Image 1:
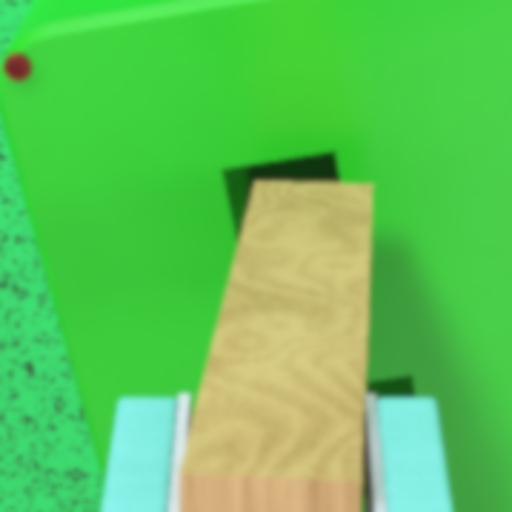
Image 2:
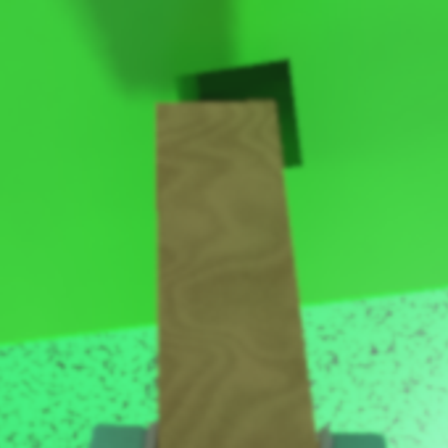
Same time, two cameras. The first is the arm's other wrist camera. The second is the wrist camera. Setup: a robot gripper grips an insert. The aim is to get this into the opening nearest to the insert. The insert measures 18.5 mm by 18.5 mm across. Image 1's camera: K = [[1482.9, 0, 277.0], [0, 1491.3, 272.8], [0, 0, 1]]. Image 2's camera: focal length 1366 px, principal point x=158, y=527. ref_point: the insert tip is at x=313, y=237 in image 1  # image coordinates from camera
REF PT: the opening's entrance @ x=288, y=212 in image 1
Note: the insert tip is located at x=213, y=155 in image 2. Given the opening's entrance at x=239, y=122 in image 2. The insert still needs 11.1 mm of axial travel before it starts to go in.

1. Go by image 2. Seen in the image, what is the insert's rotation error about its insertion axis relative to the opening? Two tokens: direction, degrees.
clockwise 10
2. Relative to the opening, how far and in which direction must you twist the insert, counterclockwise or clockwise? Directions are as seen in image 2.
Twist it 10° counterclockwise.
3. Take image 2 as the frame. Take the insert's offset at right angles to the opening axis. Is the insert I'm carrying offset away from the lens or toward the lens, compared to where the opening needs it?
It's offset away from the lens.
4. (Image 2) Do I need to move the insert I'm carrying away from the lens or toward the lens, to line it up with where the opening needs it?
I need to move it toward the lens.
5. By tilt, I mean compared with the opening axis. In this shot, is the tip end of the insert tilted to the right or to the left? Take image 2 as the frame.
It's tilted to the left.
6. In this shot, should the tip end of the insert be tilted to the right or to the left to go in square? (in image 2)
It should be tilted to the right.
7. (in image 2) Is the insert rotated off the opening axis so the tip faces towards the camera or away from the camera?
Towards
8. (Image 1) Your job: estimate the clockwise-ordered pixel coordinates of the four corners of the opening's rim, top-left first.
x=221, y=169, x=335, y=150, x=353, y=253, x=243, y=270
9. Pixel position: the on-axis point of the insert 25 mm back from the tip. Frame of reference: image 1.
x=304, y=300
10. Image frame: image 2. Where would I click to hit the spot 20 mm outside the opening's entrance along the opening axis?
x=238, y=177
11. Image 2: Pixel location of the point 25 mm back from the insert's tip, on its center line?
x=219, y=244
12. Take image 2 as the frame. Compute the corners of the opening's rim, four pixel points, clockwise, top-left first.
x=173, y=76, x=289, y=58, x=303, y=166, x=192, y=182
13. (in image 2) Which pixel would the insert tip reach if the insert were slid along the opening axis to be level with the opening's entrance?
x=215, y=125
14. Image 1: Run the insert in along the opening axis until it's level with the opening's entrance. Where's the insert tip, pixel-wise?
x=312, y=208
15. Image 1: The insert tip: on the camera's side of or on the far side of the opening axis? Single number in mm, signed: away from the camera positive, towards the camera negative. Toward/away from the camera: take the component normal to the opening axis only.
-0.7
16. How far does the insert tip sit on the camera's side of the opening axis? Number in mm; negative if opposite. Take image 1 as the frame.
0.7
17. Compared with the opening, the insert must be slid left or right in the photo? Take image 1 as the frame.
Left
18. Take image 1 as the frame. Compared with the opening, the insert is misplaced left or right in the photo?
Right
